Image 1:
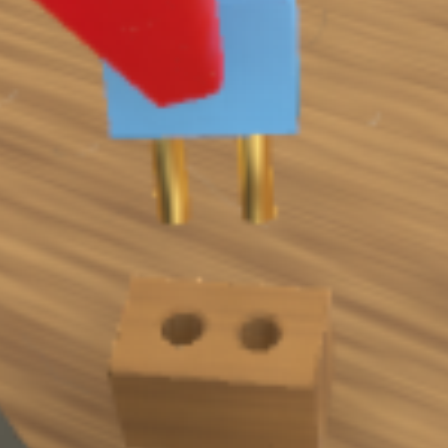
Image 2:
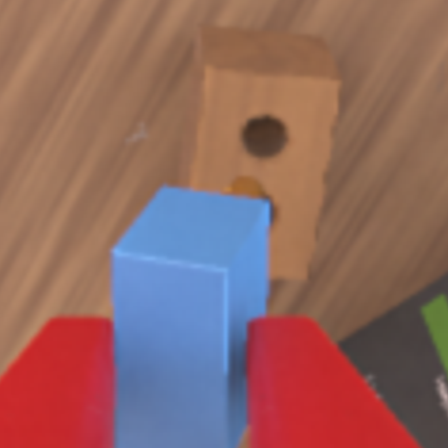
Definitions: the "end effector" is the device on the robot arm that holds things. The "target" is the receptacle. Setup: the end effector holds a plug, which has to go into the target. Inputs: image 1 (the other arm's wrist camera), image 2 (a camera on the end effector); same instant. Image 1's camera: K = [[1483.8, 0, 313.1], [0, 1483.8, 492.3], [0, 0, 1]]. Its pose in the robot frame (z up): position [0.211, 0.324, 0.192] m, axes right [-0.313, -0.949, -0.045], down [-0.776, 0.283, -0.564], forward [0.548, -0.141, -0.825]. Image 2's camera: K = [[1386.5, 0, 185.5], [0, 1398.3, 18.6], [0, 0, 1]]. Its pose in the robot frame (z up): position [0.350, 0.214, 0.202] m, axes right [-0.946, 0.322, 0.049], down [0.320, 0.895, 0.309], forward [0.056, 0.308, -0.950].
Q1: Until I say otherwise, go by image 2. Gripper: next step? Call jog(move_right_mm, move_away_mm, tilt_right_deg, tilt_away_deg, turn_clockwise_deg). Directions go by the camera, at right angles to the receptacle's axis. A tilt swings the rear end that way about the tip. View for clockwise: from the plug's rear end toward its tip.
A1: jog(3.3, 2.0, 20, 4, 7)
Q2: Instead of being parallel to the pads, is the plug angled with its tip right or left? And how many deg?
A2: right, 18 deg
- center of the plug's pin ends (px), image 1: (216, 217)
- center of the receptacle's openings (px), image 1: (220, 328)
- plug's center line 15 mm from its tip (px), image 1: (208, 116)
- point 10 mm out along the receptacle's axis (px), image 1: (213, 284)
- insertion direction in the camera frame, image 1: [0.05, 0.56, 0.82]
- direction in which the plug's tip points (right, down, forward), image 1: [0.04, 0.82, 0.58]
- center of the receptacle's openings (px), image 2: (259, 178)
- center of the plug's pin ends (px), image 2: (246, 235)
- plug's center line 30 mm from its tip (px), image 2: (175, 354)
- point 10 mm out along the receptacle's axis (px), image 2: (266, 208)
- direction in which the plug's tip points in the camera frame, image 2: [0.30, -0.29, 0.91]
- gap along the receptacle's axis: 20.1 mm
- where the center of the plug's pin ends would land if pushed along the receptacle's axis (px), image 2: (234, 170)
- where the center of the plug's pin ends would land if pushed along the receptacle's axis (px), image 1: (229, 310)
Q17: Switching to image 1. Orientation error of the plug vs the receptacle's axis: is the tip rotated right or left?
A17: left
